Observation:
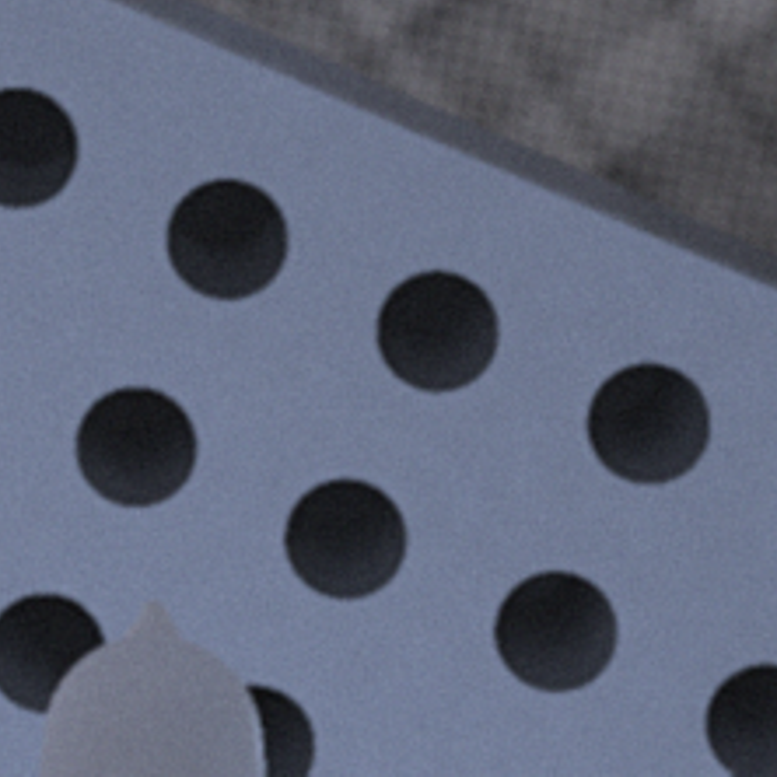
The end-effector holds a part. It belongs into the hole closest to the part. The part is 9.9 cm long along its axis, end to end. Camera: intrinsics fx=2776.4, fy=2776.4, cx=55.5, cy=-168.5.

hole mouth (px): (136, 447)
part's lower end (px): (154, 613)
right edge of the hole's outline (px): (197, 447)
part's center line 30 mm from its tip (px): (152, 752)
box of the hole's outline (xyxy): [74, 386, 197, 508]
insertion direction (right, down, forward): [0.04, -0.03, 1.00]
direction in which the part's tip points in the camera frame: [0.04, -0.03, 1.00]
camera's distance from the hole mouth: 25.8 cm
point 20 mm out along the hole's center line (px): (133, 506)
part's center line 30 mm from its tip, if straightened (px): (152, 752)
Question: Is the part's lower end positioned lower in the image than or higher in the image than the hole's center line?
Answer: lower
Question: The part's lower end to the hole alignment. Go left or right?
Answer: left
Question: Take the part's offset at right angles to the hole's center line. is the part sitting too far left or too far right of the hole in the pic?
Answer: too far right
